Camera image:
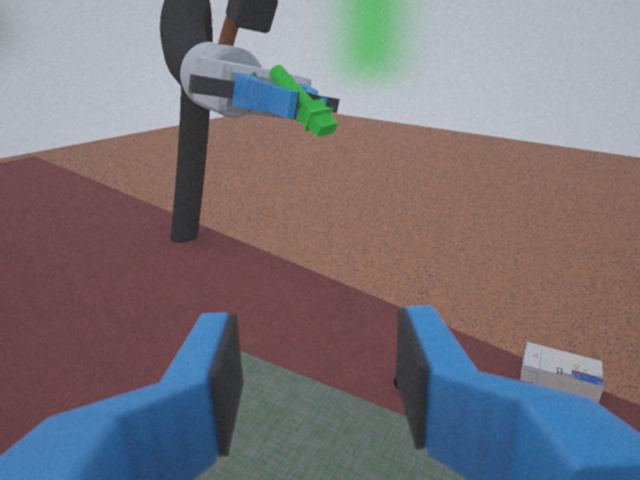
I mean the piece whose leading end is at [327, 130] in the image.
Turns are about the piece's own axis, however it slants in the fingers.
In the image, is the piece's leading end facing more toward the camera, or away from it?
Toward

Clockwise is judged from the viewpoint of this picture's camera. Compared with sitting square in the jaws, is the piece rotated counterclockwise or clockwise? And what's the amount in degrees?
9.8° counterclockwise
